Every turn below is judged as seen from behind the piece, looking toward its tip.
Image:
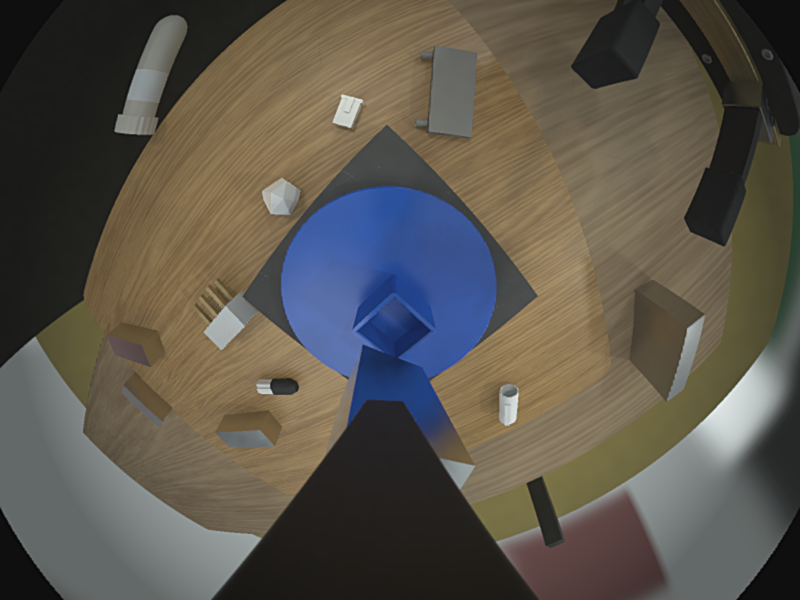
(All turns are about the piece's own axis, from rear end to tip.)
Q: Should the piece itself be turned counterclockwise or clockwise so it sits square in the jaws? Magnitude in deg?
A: counterclockwise, 21°

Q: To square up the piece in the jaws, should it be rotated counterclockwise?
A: yes
